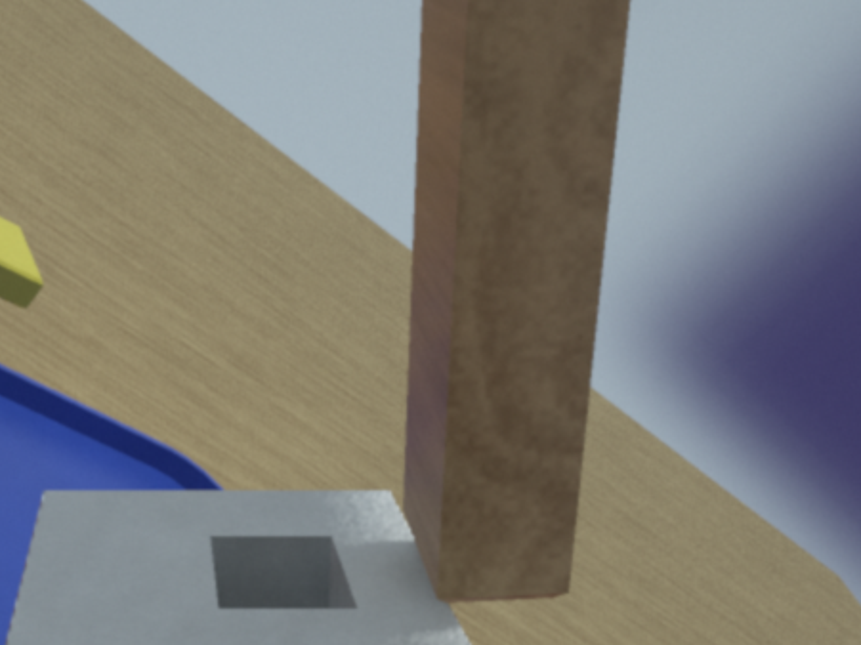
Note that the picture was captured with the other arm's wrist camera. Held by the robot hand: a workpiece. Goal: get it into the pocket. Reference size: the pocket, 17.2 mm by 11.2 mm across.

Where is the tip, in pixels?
(479, 558)
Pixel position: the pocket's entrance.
(278, 569)
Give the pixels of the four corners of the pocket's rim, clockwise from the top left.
(210, 536), (331, 536), (357, 608), (218, 608)
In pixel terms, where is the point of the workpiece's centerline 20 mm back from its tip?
(495, 334)
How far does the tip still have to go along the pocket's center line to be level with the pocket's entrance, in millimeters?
1.2 mm
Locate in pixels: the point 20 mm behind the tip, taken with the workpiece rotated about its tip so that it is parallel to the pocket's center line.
(501, 326)
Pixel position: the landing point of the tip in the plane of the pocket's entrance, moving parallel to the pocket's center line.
(478, 572)
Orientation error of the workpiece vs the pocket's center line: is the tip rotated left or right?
Right
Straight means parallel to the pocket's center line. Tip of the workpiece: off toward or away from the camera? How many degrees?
Away, 7.2°
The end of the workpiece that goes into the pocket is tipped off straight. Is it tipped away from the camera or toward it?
away
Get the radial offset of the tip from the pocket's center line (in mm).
17.2
